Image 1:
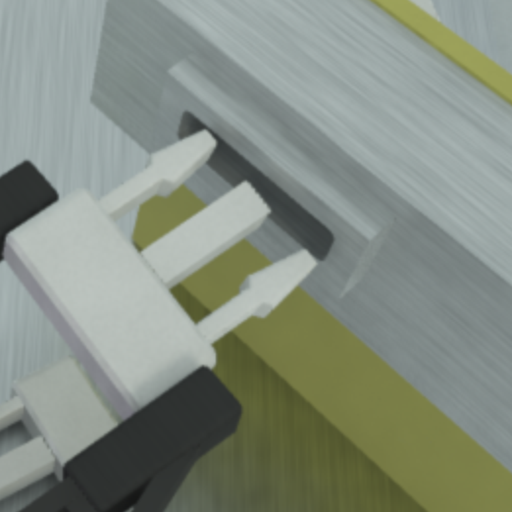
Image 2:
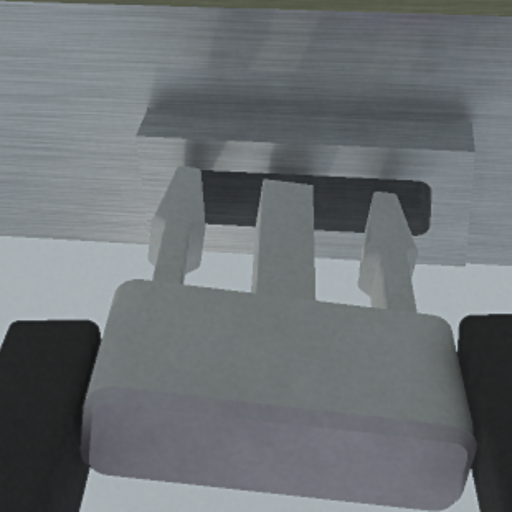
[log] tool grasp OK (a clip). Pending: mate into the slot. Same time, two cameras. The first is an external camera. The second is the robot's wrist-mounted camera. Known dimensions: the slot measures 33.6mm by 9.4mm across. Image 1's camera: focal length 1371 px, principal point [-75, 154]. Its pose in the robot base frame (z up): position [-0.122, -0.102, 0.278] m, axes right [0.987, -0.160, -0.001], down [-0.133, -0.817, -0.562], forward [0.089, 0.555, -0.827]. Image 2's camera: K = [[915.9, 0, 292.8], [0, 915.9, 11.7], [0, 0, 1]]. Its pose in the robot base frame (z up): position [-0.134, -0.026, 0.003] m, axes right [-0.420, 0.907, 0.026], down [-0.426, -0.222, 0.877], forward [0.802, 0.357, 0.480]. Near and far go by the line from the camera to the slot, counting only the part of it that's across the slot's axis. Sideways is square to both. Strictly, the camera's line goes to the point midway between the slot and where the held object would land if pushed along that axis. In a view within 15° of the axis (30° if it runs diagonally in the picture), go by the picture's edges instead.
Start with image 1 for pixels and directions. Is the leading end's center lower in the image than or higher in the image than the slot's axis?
Lower

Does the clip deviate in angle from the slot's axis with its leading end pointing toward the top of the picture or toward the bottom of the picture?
Down

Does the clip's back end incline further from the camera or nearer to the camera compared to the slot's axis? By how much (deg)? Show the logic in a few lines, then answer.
If it were straight, the clip would be seen about 59° from end-on
It's seen about 66° from end-on
Its back end leans 66 - 59 = 7° further from the camera, so its leading end points nearer to the camera
=> Further, 7°

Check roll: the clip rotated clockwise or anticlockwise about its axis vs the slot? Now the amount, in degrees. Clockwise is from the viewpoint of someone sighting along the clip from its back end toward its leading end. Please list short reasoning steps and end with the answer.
Across its leading end, its midline runs from [200, 137] to [310, 270]
Matched to the slot, that would run from [198, 144] to [314, 265]
So it's rolled about 10° clockwise
=> Clockwise, 10°

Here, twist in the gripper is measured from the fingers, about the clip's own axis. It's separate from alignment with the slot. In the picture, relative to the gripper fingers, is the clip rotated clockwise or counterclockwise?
It's rotated clockwise.

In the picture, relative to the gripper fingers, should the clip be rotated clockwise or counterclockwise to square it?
It should be rotated counterclockwise.
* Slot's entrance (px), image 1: [252, 184]
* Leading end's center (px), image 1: [254, 202]
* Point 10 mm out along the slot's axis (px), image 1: [211, 217]
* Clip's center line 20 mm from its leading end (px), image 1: [161, 266]
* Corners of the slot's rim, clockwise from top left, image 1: [184, 106], [336, 235], [322, 264], [176, 138]
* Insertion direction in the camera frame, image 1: [0.76, -0.54, 0.36]
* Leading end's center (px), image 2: [283, 205]
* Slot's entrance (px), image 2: [303, 202]
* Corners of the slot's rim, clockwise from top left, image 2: [176, 168], [432, 181], [429, 236], [182, 222]
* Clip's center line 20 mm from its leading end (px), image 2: [281, 310]
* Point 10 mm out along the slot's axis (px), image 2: [295, 256]
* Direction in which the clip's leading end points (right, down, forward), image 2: [0.00, -0.39, 0.92]
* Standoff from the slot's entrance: 1.9 mm
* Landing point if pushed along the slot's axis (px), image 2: [285, 195]
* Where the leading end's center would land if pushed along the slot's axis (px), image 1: [261, 196]
